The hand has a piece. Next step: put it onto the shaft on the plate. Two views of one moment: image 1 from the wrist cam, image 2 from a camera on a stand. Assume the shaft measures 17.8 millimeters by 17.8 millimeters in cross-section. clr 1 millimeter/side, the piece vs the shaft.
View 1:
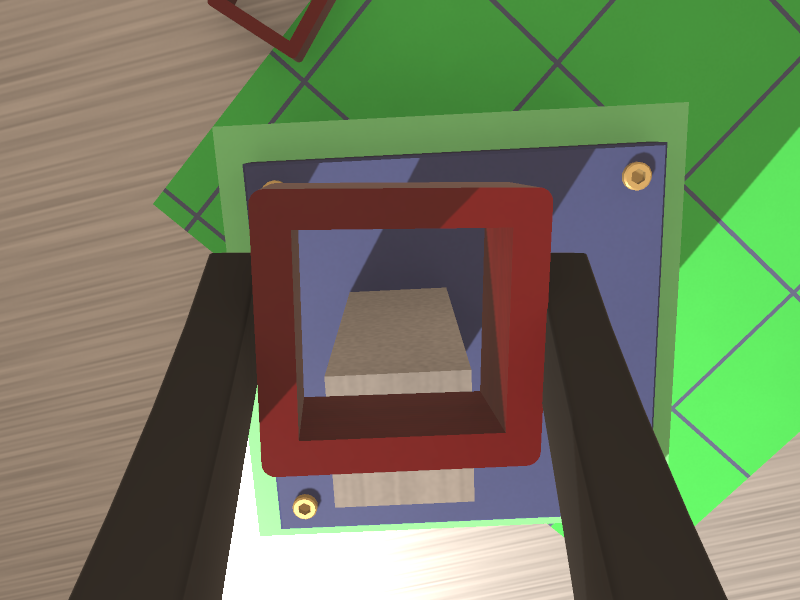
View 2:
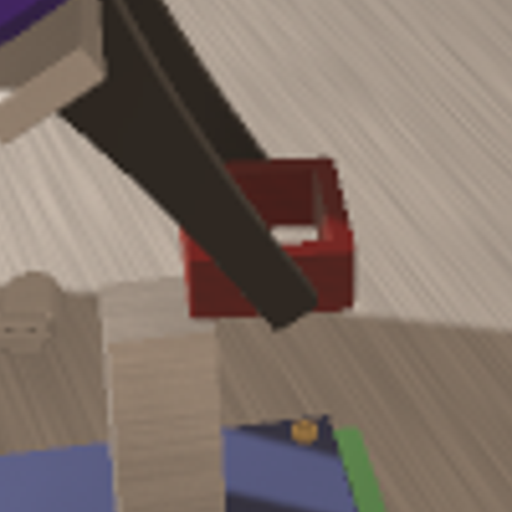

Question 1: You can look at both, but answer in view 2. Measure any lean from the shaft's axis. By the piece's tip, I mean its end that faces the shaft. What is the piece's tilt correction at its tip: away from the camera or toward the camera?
The tip needs 5° toward the camera.
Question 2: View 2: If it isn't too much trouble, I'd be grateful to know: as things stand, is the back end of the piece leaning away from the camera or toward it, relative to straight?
Toward
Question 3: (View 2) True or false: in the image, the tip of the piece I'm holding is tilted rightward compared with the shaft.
False
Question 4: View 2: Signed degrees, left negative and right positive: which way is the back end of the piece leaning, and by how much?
+2°
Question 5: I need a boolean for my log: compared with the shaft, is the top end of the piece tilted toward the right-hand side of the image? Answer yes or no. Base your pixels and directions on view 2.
yes
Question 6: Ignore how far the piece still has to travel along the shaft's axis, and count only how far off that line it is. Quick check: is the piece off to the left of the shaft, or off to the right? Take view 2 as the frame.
It's off to the right.
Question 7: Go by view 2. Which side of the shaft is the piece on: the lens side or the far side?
the far side
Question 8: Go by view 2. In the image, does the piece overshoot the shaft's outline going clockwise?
Yes.
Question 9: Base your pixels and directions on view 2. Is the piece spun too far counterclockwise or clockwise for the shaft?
Clockwise
